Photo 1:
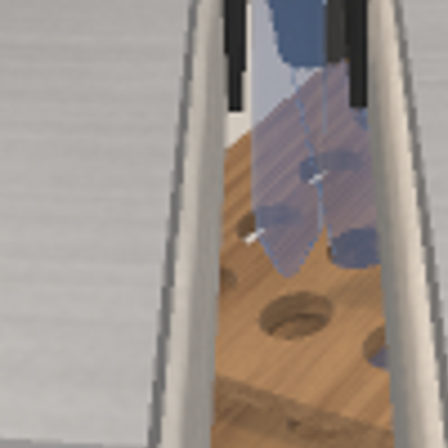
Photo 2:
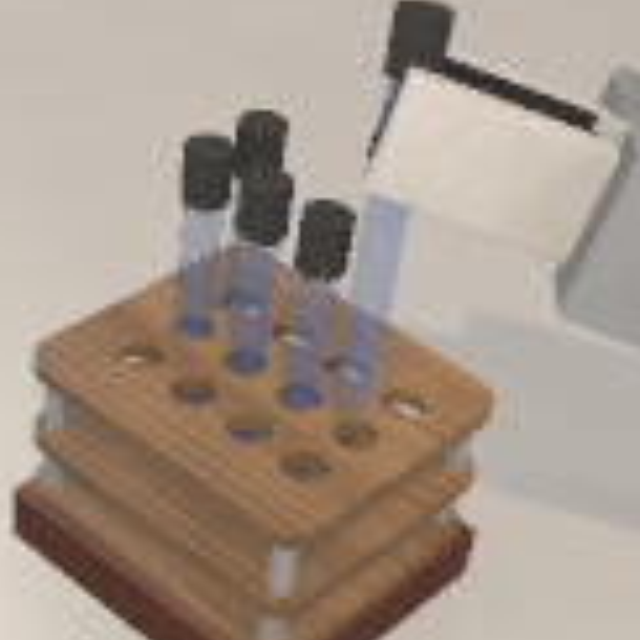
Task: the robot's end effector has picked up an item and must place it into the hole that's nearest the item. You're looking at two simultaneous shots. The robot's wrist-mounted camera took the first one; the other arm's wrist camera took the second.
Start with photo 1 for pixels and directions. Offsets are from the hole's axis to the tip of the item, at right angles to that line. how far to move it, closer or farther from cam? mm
closer, 2 mm
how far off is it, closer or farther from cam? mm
farther, 2 mm
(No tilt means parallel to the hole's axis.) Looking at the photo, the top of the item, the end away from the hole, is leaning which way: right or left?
right
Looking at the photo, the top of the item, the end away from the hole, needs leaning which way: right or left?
left
